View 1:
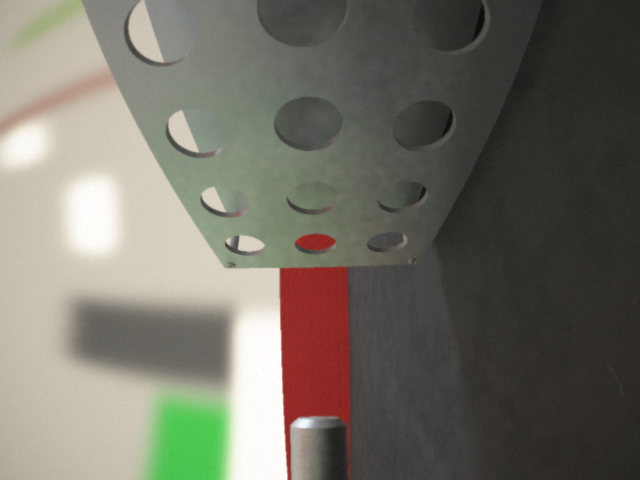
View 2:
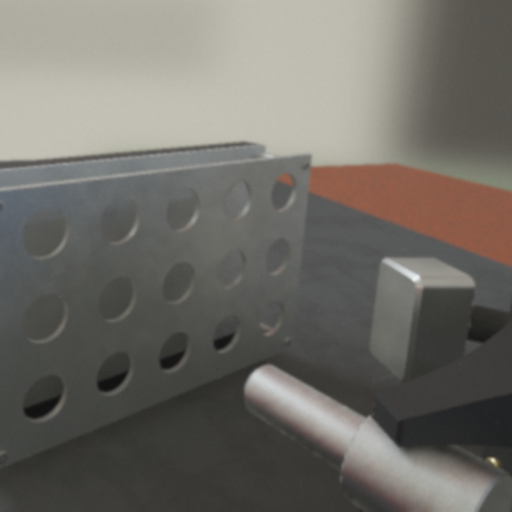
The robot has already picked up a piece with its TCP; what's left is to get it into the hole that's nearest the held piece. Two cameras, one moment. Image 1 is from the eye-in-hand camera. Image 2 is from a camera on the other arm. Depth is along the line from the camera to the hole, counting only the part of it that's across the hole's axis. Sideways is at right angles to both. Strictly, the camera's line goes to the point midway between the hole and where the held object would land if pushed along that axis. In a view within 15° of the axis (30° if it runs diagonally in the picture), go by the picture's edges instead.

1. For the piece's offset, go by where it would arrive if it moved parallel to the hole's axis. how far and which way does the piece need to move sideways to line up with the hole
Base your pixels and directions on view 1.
1 mm left
